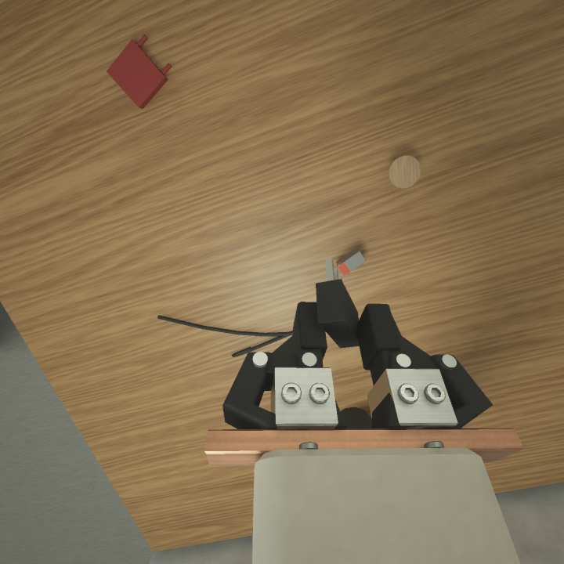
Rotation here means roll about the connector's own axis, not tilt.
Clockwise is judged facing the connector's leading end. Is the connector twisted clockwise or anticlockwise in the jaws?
clockwise
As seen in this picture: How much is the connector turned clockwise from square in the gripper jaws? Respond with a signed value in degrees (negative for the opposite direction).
-26.1
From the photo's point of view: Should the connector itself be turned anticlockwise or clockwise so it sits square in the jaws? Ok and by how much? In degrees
clockwise, 26.1 degrees
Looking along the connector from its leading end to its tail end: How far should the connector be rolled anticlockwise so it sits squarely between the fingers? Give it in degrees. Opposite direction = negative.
26.1
